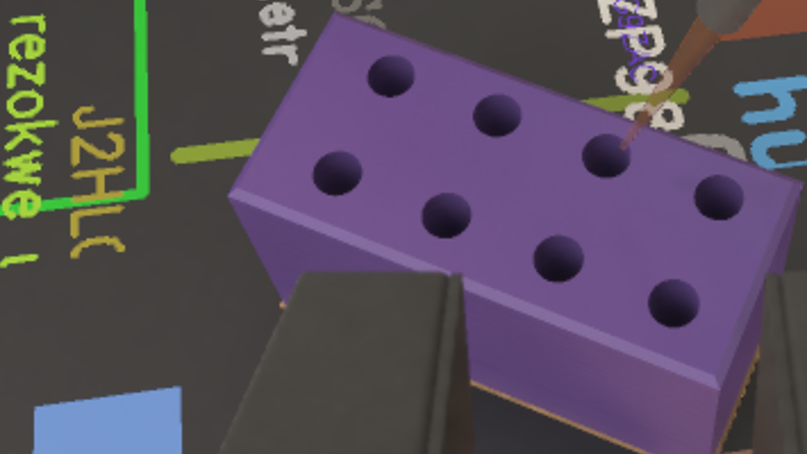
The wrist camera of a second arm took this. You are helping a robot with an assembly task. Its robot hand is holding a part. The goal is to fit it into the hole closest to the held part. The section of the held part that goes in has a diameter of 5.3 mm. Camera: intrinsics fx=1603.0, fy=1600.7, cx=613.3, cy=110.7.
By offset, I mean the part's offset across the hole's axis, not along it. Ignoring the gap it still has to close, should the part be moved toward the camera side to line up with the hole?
No
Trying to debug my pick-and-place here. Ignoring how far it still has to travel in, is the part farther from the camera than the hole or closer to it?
Closer
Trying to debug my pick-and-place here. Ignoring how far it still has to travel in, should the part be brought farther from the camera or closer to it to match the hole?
Farther
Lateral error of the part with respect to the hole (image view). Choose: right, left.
Right
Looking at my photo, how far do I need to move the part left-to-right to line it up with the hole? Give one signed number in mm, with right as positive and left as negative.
-3 mm
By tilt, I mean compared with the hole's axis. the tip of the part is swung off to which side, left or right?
left
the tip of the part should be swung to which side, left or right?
right
